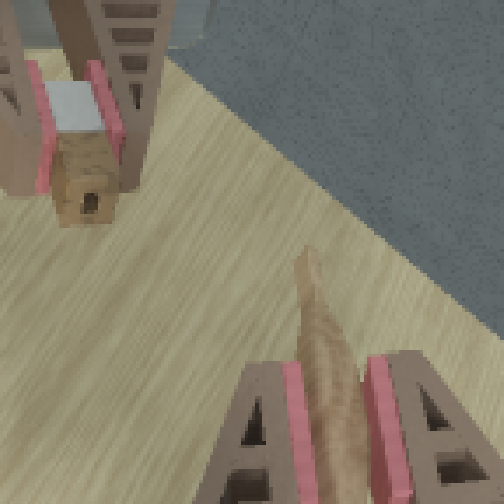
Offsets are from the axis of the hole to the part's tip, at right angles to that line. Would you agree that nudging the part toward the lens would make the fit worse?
Yes
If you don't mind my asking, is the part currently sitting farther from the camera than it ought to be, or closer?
closer
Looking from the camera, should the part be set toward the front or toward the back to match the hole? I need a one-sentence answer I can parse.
It should be set toward the back.
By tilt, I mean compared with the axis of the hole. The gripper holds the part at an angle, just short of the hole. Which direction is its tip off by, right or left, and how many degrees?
Right, 13 degrees
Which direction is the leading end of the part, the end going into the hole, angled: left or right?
right
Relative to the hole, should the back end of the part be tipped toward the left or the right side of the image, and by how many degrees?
Toward the right side, 13 degrees
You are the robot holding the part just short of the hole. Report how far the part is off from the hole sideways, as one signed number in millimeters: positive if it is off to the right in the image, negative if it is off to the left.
+26 mm
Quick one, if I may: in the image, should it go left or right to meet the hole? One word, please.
left
